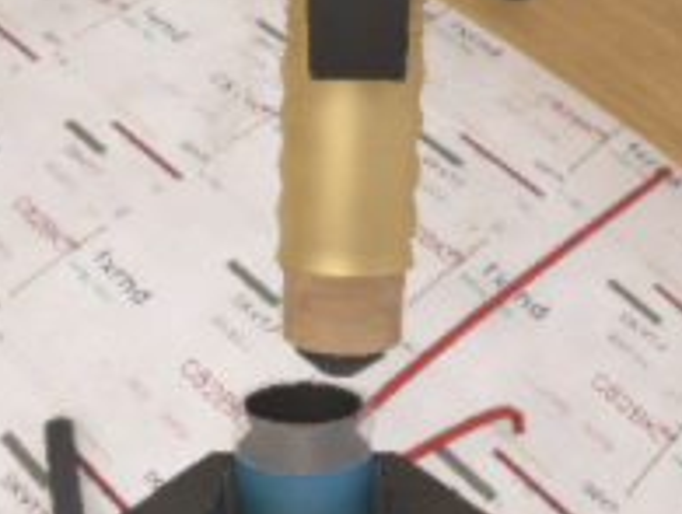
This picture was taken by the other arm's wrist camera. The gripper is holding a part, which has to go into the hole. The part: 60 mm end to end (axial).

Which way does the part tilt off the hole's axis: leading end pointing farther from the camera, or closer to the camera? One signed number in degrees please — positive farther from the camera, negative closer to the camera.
0
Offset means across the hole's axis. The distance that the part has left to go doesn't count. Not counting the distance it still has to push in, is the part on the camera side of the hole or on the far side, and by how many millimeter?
On the far side, 12.8 mm.
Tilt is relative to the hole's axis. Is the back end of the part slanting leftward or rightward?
It slants rightward.
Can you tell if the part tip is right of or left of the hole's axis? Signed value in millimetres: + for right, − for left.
5.5
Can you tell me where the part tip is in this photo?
(339, 371)
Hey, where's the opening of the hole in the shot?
(302, 402)
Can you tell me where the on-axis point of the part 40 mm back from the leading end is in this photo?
(351, 111)
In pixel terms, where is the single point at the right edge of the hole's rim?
(356, 402)
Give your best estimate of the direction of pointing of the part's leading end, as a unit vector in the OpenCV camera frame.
[-0.03, 0.93, 0.37]
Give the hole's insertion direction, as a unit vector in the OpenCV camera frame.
[0.00, 0.93, 0.37]
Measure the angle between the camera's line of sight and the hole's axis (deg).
69°
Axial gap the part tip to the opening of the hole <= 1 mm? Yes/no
yes
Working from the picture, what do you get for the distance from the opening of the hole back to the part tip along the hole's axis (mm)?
0.3 mm
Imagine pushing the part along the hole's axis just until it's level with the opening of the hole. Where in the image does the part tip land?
(339, 372)
